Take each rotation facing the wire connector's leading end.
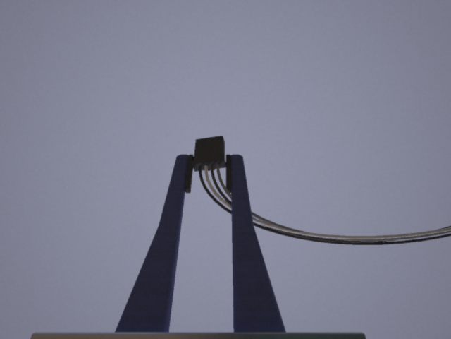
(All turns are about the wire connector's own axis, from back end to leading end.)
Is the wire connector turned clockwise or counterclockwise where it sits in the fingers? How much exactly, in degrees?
Clockwise, 11°
